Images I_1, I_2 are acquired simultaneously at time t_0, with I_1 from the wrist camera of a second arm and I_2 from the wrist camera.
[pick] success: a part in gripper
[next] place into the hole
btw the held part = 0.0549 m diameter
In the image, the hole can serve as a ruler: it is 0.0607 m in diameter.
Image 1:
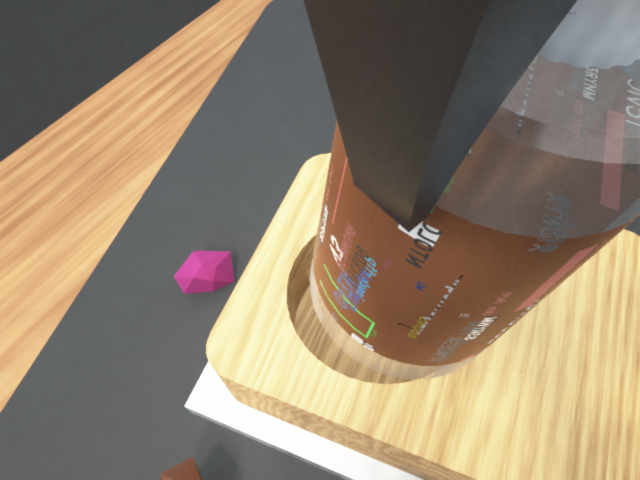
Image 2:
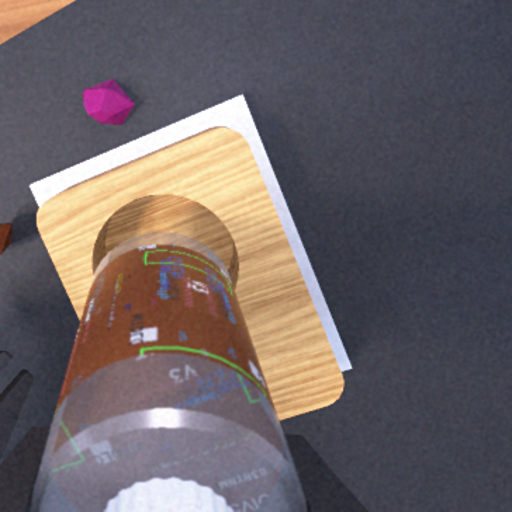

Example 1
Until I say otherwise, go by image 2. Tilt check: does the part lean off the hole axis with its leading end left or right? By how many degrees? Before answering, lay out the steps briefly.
Leading end at (161, 295)
50 mm back along its center line: (163, 389)
If it were straight, that would be at (147, 369)
The difference has a component of 19.9 px right
At about 3.62 px/mm, that's 19.9 / 3.62 = 5.5 mm
Its rear end leans asin(5.5 / 50) = 6° that way, so its leading end points left
So: left, 6°

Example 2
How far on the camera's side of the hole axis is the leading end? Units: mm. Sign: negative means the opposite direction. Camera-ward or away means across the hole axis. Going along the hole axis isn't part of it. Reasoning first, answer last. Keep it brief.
Image 2: leading end at (161, 295), hole at (164, 266)
Image 1: leading end at (402, 287), hole at (380, 289)
Let g be the gap along the axis, d the offset away from image 2's camera, and s the offset to the right in image 2
s ≈ 1.1 mm
In image 2 it looks 11.2 mm out along the axis: 0.34 g + 0.94 d - 0.01 s = 11.2
In image 1 it looks 1.4 mm out along the axis: 0.47 g - 0.63 d + 0.62 s = 1.4
Solving: g = 11.8 mm, d = 7.7 mm
So: -7.7

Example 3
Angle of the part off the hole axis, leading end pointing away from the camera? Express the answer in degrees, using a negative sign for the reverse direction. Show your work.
Leading end at (161, 295)
50 mm back along its center line: (163, 389)
If it were straight, that would be at (147, 369)
The difference has a component of 17.2 px away from the camera
At about 3.29 px/mm, that's 17.2 / 3.29 = 5.2 mm
Its rear end leans asin(5.2 / 50) = 6° that way, so its leading end points toward the camera
So: -6
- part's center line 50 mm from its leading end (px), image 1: (462, 178)
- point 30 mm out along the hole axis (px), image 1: (387, 237)
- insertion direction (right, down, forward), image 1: [0.05, 0.55, 0.83]
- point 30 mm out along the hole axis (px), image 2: (158, 296)
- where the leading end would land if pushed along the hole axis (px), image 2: (163, 284)
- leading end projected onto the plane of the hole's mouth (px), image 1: (399, 305)

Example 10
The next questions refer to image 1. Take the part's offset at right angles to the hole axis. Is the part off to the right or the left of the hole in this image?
The right

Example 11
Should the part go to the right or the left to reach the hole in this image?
The left
